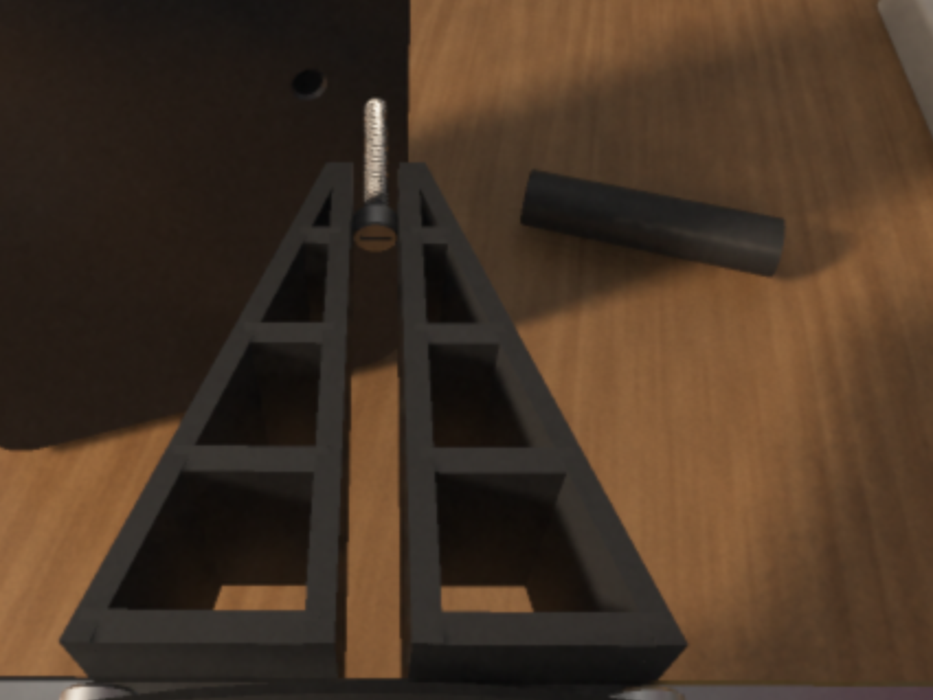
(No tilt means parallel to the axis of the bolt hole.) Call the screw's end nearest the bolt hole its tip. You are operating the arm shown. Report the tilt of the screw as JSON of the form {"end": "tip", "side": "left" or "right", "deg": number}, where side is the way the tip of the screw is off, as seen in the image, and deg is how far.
{"end": "tip", "side": "right", "deg": 18.4}
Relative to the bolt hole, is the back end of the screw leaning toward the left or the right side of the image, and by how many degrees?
Toward the left side, 18.4 degrees
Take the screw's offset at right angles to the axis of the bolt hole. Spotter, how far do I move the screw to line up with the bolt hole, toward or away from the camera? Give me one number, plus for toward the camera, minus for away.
+3.2 mm
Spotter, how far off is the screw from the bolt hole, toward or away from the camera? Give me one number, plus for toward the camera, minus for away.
-3.2 mm
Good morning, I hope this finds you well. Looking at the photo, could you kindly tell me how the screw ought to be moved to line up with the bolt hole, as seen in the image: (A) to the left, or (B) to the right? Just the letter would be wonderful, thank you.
A
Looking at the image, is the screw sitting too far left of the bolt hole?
No
